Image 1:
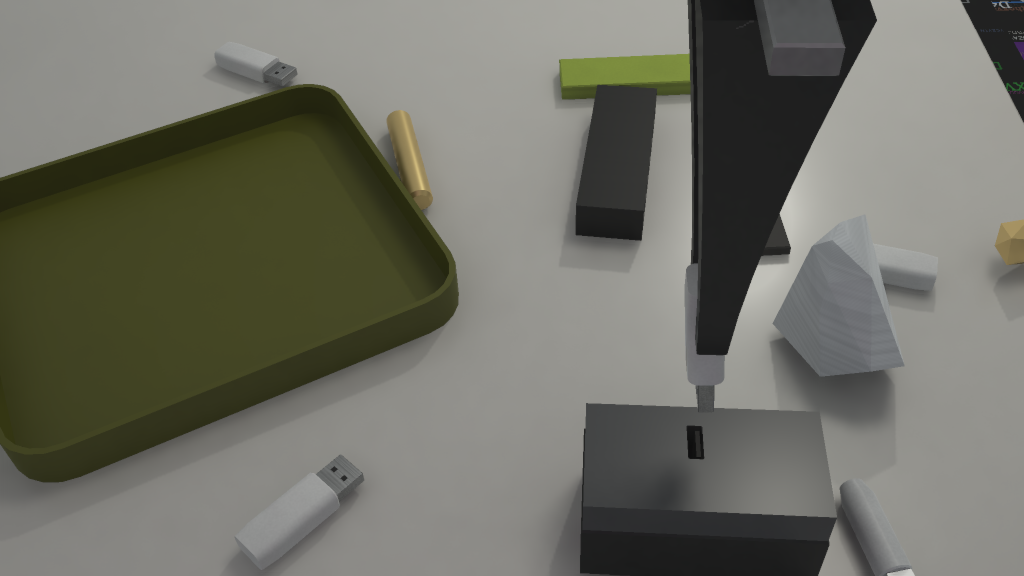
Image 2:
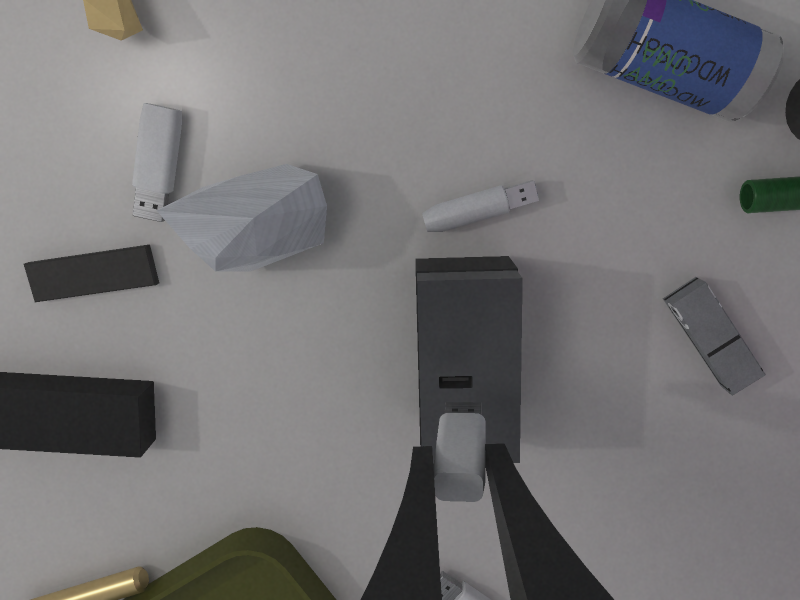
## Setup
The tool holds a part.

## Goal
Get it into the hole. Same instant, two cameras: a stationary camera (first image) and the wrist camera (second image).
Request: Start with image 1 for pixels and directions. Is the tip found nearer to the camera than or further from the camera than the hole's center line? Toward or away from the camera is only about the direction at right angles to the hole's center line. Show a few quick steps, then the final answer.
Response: Image 1: tip at [704, 397], hole at [695, 442]
Image 2: tip at [463, 407], hole at [455, 382]
Let g be the gap along the axis, d the offset away from image 1's camera, and s the offset to the right in image 1
s ≈ 0.6 mm
In image 1 it looks 13.0 mm out along the axis: 0.58 g + 0.81 d = 13.0
In image 2 it looks 1.2 mm across the axis (right is positive): -0.95 d + 0.32 s = 1.2
Solving: g = 23.9 mm, d = -1.1 mm
Answer: nearer
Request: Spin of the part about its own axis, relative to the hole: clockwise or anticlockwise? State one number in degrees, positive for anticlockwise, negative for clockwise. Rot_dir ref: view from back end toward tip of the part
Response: 1
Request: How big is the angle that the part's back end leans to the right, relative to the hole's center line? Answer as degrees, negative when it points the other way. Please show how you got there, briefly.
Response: Tip at [704, 397]
10 mm back along its center line: [704, 373]
If it were straight, that would be at [708, 375]
The difference has a component of 3.9 px to the left
At about 3.62 px/mm, that's 3.9 / 3.62 = 1.1 mm
Its back end leans asin(1.1 / 10) = 6° that way, so its tip points to the right
Answer: -6
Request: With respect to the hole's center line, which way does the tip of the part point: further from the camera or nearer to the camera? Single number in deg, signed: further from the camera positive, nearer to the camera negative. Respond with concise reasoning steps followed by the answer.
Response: If it were straight, the part would be seen about 38° from end-on
It's seen about 44° from end-on
Its back end leans 44 - 38 = 6° further from the camera, so its tip points nearer to the camera
Answer: -6
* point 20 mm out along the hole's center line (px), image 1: [701, 402]
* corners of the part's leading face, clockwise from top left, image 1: [695, 382], [710, 382], [714, 412], [698, 413]
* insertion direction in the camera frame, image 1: [0.04, 0.69, 0.72]
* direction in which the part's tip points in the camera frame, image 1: [0.12, 0.76, 0.64]
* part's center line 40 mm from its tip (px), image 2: [459, 477]
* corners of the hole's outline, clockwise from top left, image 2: [439, 376], [472, 375], [472, 388], [439, 388]
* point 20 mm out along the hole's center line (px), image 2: [459, 404]
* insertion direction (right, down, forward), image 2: [0.02, -0.25, 0.97]
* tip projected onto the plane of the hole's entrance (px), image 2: [458, 381]
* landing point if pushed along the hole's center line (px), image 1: [696, 445]
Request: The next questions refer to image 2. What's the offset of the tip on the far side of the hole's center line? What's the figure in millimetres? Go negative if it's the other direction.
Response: -0.2
